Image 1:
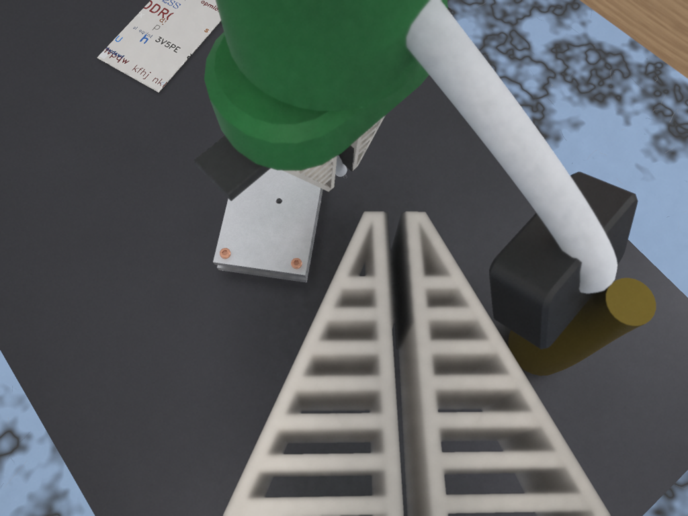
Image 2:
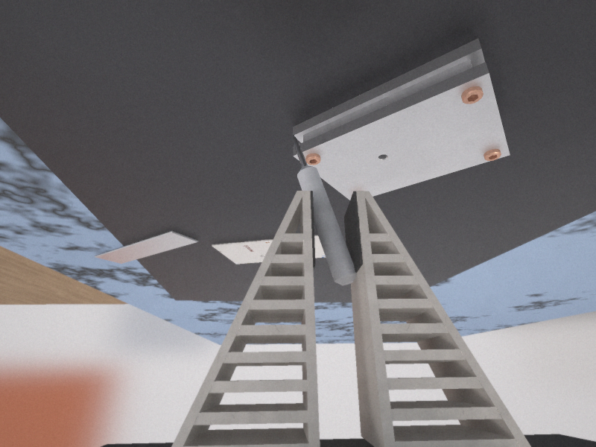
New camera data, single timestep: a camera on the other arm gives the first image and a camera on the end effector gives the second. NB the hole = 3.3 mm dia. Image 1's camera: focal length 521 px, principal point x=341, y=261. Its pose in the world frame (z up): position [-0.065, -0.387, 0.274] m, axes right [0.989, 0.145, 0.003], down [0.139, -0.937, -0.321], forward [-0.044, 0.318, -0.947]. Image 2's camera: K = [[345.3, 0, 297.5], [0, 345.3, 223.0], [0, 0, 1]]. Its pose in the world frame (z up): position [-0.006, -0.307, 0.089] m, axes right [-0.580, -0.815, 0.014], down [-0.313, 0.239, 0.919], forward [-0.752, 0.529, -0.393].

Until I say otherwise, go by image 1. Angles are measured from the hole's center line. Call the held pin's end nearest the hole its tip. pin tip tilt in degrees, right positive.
14
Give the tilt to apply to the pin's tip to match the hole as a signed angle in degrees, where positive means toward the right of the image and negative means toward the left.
-14°
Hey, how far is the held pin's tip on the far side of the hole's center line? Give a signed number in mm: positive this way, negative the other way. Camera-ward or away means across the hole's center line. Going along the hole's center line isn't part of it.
8
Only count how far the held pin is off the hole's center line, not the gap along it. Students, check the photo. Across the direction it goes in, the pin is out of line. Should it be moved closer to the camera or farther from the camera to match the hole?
Closer
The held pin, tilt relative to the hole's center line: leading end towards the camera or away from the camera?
away
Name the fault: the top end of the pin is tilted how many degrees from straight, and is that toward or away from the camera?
10 degrees toward the camera
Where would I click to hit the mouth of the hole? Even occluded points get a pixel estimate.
x=279, y=200
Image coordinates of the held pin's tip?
x=346, y=178
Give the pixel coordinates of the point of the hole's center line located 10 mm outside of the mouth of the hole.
x=276, y=192
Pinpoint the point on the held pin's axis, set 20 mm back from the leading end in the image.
x=338, y=167
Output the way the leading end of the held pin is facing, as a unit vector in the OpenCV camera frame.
[0.21, 0.13, 0.97]
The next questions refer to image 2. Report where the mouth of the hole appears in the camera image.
x=382, y=157
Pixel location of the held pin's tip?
x=293, y=134
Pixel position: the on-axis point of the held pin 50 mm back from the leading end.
x=345, y=276
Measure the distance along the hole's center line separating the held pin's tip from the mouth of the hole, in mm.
3 mm
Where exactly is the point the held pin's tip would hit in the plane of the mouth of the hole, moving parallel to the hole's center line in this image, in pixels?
x=293, y=127
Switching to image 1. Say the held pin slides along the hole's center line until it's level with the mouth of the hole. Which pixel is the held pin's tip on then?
x=346, y=181
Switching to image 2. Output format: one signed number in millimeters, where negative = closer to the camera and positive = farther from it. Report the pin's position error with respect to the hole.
-24
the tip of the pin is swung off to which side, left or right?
left
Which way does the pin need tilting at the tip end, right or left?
Right
